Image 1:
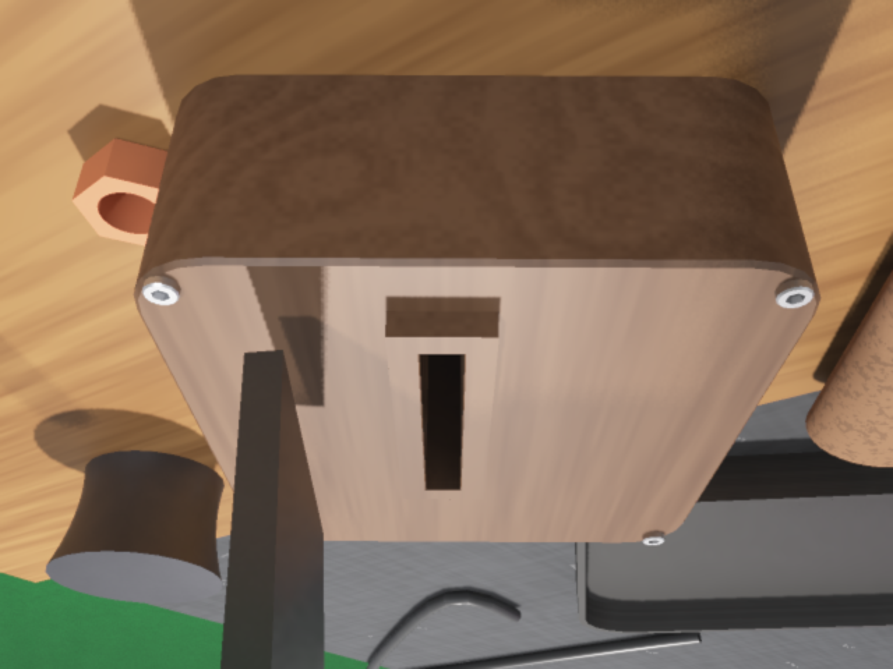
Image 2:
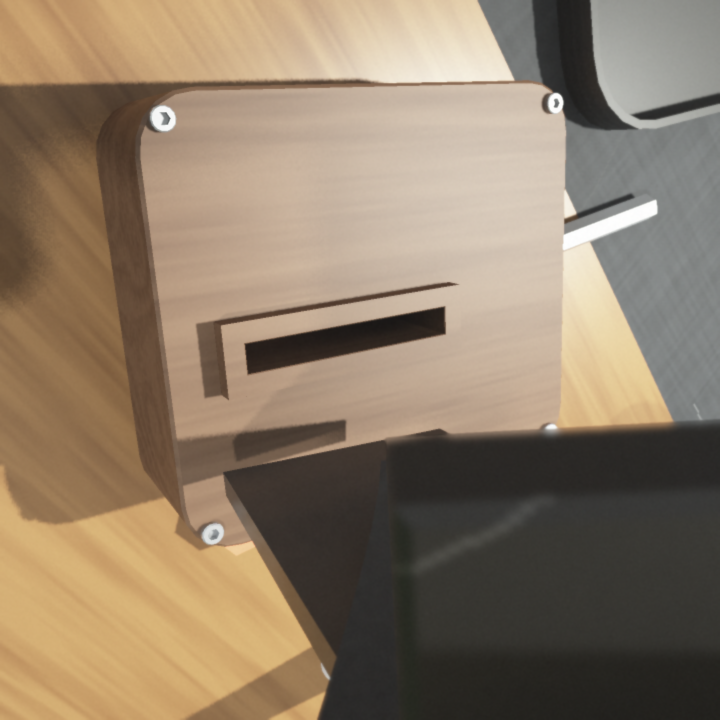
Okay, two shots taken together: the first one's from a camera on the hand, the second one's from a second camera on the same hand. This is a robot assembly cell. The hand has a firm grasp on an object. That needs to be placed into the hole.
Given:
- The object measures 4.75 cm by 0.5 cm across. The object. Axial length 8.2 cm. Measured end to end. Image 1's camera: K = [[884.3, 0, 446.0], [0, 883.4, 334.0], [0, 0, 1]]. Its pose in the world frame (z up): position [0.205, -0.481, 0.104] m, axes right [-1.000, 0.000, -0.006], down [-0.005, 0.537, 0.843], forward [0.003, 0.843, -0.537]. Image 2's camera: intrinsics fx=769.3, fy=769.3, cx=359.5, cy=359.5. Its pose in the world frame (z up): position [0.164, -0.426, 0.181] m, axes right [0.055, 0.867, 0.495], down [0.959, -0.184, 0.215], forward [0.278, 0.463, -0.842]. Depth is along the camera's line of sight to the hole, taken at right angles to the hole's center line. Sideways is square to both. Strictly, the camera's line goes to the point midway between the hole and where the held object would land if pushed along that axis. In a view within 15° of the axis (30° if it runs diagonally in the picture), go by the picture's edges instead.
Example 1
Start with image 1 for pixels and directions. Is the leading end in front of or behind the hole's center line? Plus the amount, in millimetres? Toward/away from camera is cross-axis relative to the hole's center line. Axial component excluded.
in front, 7.8 mm

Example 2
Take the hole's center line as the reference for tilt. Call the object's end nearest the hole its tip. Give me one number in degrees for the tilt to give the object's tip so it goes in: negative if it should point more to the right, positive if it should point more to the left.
-4.9°

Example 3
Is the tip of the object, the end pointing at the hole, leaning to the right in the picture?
No

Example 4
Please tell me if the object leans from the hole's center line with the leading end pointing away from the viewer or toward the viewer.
away
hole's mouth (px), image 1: (442, 432)
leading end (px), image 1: (289, 454)
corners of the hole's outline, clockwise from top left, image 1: (419, 354), (465, 354), (460, 490), (425, 489)
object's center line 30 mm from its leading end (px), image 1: (283, 651)
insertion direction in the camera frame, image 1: [0.01, -0.84, 0.54]
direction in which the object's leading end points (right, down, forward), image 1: [-0.10, -0.74, 0.67]
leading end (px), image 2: (337, 460)
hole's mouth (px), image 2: (352, 338)
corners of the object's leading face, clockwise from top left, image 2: (222, 471), (439, 428), (441, 450), (225, 495)
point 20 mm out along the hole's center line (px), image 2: (402, 358)
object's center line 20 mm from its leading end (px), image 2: (371, 489)
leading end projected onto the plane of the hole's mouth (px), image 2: (318, 447)
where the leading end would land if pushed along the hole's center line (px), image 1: (295, 402)
